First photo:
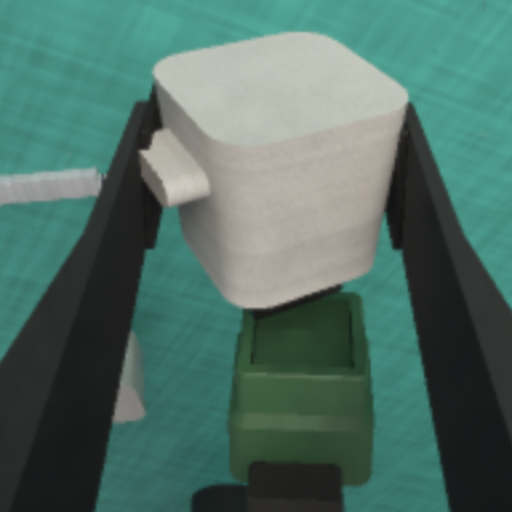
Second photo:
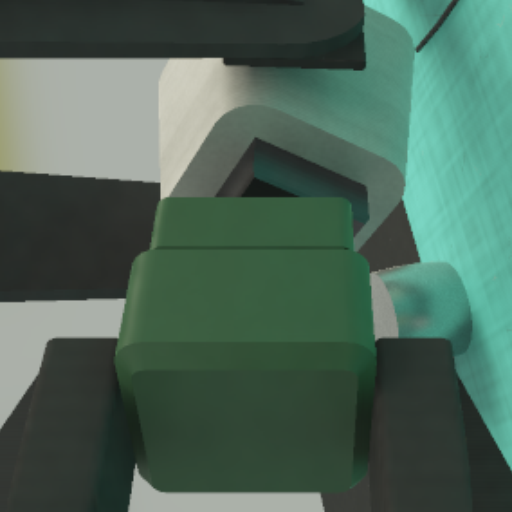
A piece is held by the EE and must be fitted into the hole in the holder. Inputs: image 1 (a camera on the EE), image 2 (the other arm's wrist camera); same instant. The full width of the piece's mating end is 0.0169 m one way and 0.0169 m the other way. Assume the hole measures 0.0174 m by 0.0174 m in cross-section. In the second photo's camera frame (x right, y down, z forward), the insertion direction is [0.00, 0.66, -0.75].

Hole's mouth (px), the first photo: (302, 330)
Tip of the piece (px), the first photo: (275, 279)
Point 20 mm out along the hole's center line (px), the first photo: (304, 233)
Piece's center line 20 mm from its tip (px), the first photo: (276, 180)
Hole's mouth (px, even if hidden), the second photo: (257, 262)
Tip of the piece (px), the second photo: (280, 241)
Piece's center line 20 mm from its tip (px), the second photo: (282, 144)
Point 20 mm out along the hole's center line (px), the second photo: (262, 156)
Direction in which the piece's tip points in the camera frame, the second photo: [0.00, 0.66, -0.75]
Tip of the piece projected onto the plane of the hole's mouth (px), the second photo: (279, 290)
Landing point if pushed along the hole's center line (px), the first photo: (275, 319)
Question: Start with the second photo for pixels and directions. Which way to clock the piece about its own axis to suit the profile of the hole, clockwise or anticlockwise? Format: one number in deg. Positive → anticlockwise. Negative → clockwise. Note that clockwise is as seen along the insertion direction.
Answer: -30
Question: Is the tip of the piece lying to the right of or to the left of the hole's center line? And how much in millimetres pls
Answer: 2.8 mm right
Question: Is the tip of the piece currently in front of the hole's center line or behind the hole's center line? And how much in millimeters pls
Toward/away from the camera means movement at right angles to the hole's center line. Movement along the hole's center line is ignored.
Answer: 4.7 mm behind
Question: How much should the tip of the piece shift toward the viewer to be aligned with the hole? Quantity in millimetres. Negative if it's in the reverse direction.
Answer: +4.7
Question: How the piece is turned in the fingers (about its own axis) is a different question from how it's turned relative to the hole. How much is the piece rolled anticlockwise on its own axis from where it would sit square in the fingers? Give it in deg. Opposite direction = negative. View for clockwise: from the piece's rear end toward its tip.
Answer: +27
